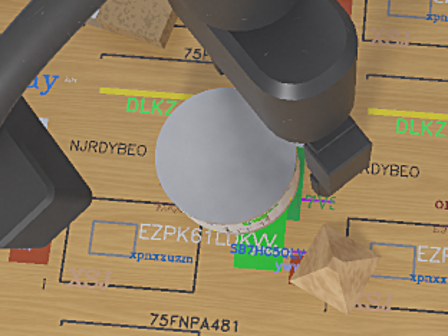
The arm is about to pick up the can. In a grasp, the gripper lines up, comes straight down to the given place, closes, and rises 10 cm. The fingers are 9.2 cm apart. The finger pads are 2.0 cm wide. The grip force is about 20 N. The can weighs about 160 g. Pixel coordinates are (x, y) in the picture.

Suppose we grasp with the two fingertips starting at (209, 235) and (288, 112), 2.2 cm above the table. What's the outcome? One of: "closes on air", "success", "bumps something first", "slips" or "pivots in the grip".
success
